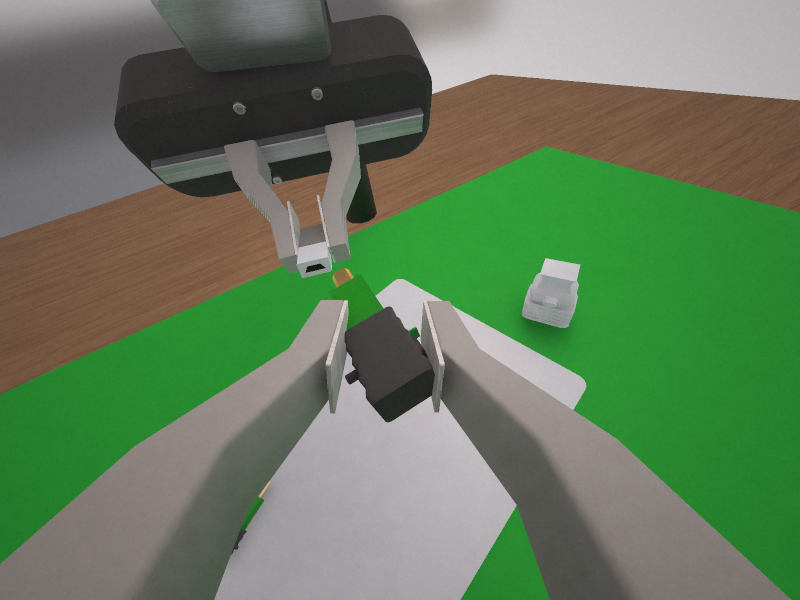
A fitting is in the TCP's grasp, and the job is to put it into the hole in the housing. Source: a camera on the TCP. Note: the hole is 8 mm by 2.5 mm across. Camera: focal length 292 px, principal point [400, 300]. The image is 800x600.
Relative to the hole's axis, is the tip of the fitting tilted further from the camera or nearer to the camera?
Further
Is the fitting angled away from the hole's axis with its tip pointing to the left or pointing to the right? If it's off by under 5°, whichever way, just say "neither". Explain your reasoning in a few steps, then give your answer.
Tip at [339, 272]
50 mm back along its center line: [395, 373]
If it were straight, that would be at [353, 390]
The difference has a component of 42.2 px to the right
At about 4.47 px/mm, that's 42.2 / 4.47 = 9.4 mm
Its rear end leans asin(9.4 / 50) = 11° that way, so its tip points to the left
Final answer: Left
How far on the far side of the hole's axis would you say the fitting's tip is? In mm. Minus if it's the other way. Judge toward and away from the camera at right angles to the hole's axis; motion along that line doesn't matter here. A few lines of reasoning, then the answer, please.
Tip at [339, 272], hole at [314, 267]
Gap along the axis ≈ 10.0 mm
Pushed straight in, it lands at [337, 258]
Its miss has a component of 8.7 px nearer to the camera
Scale that way ≈ 2.31 px/mm
Offset = 8.7 / 2.31 = 3.8 mm
Final answer: -3.8
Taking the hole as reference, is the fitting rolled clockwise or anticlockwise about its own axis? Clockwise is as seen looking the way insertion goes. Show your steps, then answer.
Across its tip, its midline runs from [331, 276] to [347, 267]
Matched to the hole, that would run from [330, 275] to [348, 269]
So it's rolled about 12° anticlockwise
Final answer: Anticlockwise
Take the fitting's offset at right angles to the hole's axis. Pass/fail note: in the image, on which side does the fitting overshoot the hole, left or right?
Right
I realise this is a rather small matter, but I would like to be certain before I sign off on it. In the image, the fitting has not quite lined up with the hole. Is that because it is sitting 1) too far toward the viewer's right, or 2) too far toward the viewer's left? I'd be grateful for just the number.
1
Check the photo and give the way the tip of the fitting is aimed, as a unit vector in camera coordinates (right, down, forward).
[-0.41, -0.53, 0.75]
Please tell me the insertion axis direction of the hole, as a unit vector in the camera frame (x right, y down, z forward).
[-0.22, -0.60, 0.77]
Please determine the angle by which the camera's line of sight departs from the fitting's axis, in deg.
31°
